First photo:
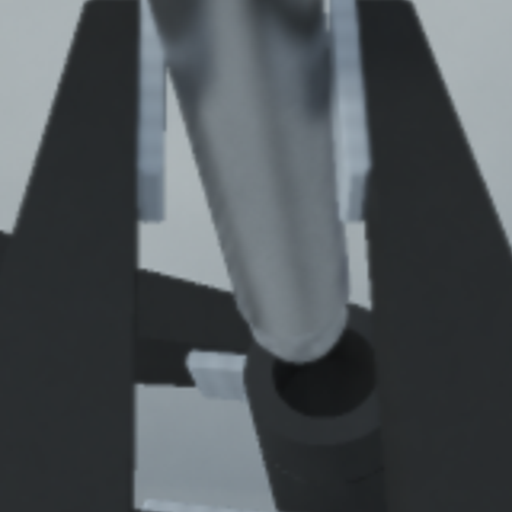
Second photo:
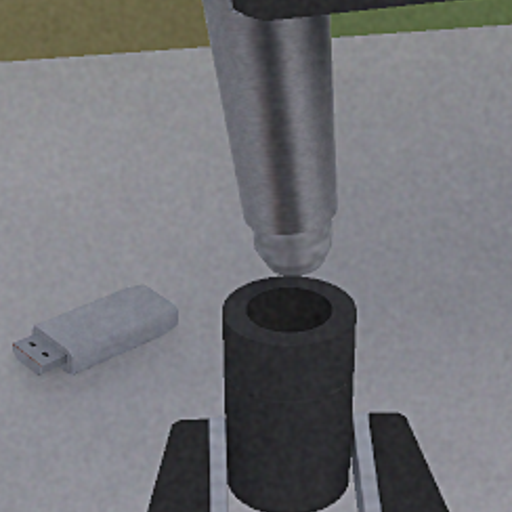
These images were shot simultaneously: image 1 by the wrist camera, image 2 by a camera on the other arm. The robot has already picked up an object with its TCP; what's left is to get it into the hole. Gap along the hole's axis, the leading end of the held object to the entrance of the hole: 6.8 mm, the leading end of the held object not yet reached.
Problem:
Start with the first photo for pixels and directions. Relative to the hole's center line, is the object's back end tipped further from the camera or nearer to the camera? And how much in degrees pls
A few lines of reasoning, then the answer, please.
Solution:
If it were straight, the object would be seen about 32° from end-on
It's seen about 39° from end-on
Its back end leans 39 - 32 = 7° further from the camera, so its leading end points nearer to the camera
Final answer: 7° further

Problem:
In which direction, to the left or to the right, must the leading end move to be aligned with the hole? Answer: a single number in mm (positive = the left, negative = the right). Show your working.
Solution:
Leading end at [301, 334], hole at [325, 370]
Gap along the axis ≈ 6.8 mm
Pushed straight in, it lands at [310, 374]
Its miss has a component of 15.7 px to the left
Scale that way ≈ 11.16 px/mm
Offset = 15.7 / 11.16 = 1.4 mm
Final answer: -1.4

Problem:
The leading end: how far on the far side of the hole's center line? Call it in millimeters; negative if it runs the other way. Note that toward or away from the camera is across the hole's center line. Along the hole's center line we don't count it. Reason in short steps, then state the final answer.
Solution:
The first photo: leading end at [301, 334], hole at [325, 370]
The second photo: leading end at [296, 260], hole at [289, 309]
Let g be the gap along the axis, d the offset away from the first photo's camera, and s the offset to the right in the first photo
s ≈ -1.4 mm
In the first photo it looks 3.4 mm out along the axis: 0.51 g + 0.86 d + 0.01 s = 3.4
In the second photo it looks 5.2 mm out along the axis: 0.85 g - 0.22 d + 0.47 s = 5.2
Solving: g = 6.9 mm, d = -0.1 mm
Final answer: -0.1

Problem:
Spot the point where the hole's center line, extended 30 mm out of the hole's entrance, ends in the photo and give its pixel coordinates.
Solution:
[286, 174]

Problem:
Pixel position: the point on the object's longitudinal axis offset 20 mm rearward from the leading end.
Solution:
[271, 180]

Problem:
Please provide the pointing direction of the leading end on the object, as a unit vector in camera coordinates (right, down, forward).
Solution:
[0.16, 0.73, 0.66]

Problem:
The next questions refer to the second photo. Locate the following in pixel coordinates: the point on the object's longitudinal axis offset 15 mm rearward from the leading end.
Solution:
[281, 132]

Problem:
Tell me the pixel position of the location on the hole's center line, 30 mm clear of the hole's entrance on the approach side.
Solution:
[291, 44]

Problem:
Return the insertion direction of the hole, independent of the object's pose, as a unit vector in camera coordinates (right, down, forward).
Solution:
[0.02, 0.81, 0.59]

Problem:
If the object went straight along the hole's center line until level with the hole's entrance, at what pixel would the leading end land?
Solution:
[295, 315]
